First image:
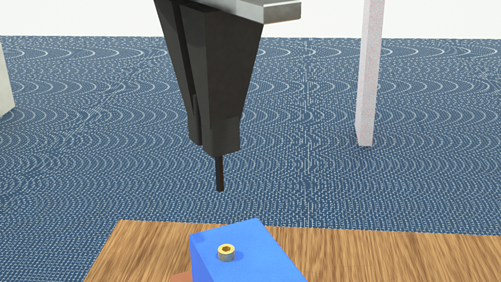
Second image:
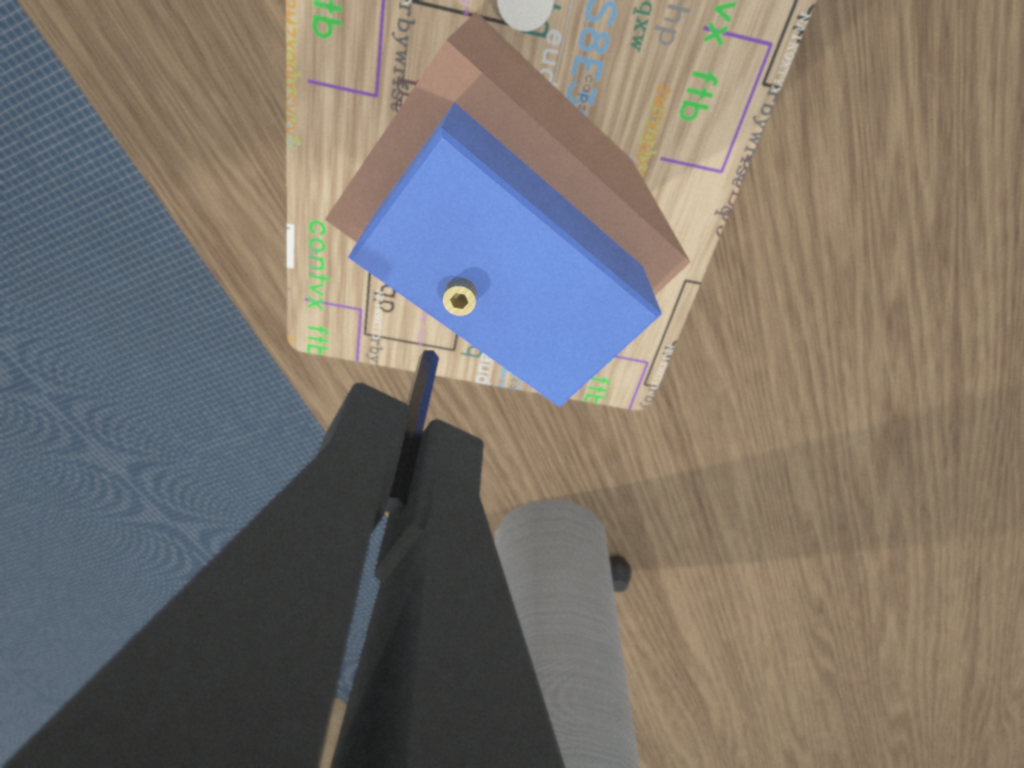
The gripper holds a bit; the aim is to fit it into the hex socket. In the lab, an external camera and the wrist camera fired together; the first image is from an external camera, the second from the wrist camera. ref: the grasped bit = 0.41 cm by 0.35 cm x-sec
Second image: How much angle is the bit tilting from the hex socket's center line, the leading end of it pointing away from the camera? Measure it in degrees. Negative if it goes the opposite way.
0
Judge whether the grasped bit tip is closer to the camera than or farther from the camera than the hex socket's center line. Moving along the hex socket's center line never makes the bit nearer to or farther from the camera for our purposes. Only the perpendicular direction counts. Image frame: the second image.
closer
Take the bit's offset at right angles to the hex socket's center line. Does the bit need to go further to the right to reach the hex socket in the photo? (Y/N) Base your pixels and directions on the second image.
Y
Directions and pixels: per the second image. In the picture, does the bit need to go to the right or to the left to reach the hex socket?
It needs to go to the right.
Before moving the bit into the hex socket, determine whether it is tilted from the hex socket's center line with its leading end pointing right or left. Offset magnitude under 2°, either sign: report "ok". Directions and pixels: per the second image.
ok
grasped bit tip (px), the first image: (220, 190)
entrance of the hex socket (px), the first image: (226, 248)
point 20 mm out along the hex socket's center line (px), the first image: (224, 213)
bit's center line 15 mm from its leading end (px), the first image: (218, 161)
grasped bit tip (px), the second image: (429, 357)
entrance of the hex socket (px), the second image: (459, 301)
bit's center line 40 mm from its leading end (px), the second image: (393, 500)
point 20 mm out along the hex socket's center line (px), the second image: (451, 342)
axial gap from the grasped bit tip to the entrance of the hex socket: 29.9 mm
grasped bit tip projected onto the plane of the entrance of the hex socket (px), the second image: (445, 291)
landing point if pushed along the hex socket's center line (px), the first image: (223, 244)
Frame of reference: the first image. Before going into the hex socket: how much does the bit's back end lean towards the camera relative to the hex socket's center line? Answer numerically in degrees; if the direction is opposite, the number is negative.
0
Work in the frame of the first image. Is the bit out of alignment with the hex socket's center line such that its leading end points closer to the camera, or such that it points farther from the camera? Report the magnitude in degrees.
0°
